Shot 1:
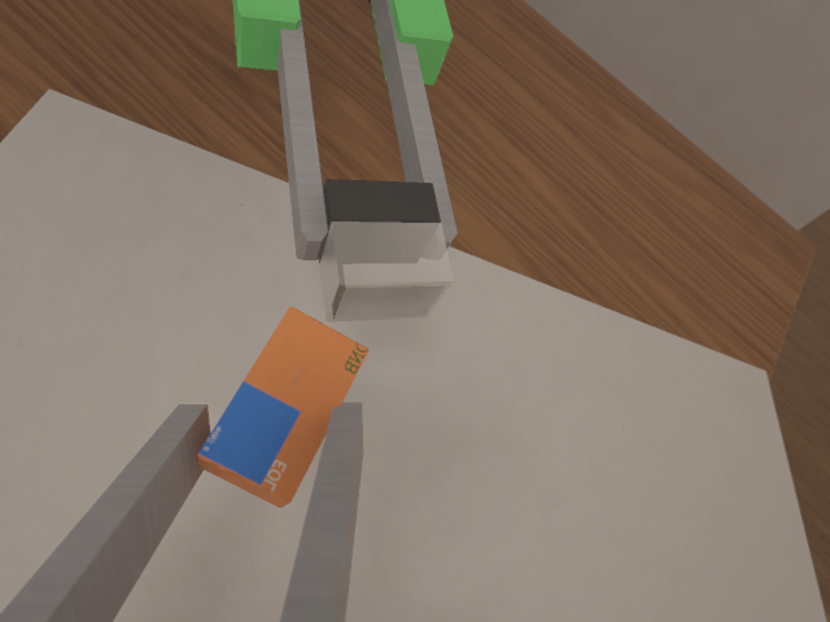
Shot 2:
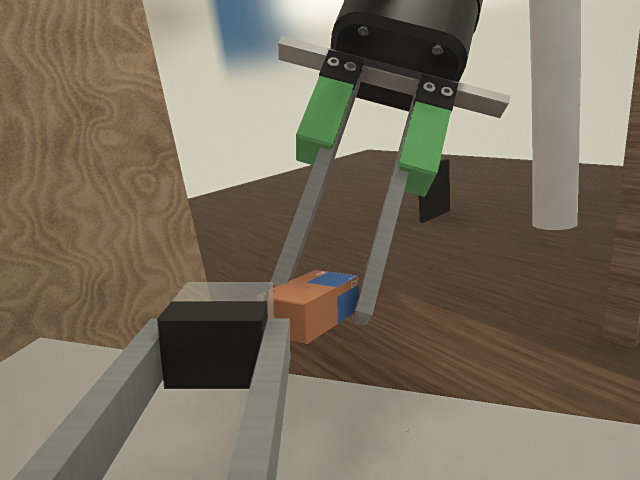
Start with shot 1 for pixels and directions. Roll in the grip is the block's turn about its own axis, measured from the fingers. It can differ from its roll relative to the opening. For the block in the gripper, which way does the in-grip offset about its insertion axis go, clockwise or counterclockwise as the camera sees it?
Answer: clockwise

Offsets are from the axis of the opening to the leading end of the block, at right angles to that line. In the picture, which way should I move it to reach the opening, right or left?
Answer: right

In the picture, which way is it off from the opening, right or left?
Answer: left

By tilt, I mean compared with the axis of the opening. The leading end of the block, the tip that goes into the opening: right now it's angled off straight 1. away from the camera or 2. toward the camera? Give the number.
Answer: 1

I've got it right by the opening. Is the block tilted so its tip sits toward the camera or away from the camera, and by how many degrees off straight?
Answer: Tip away from the camera, 7.3°

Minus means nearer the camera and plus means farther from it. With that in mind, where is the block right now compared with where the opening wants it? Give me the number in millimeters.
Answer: +2 mm

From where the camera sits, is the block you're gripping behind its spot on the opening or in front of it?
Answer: Behind

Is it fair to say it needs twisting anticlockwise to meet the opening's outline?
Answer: Yes

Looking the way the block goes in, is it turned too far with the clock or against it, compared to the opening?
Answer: With it

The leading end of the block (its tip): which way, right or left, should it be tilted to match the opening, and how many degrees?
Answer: Left, 32.3°

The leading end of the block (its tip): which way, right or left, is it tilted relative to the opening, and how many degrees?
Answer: Right, 32.3°
